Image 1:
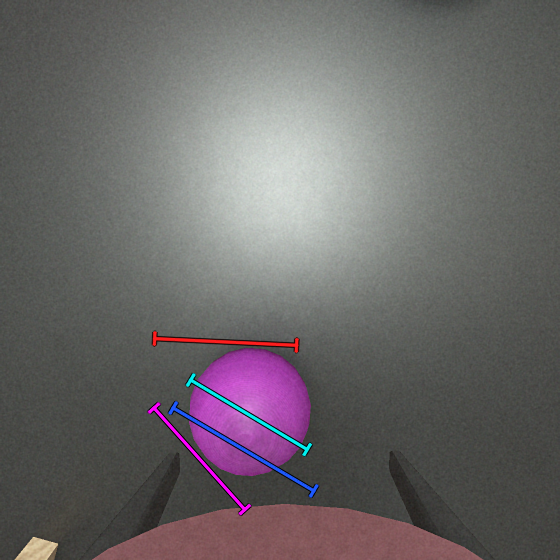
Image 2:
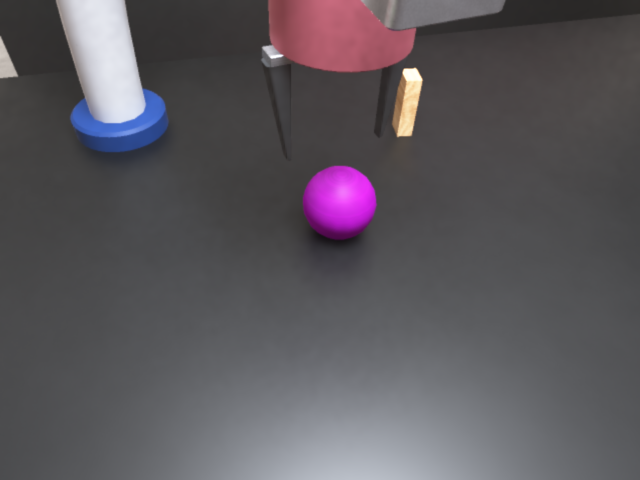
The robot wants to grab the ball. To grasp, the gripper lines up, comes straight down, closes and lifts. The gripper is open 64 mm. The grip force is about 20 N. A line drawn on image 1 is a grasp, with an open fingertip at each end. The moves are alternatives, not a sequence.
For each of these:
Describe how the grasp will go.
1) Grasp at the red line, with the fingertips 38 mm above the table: The fingers miss it, and close on air.
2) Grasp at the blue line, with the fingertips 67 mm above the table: The fingers miss it, and close on air.
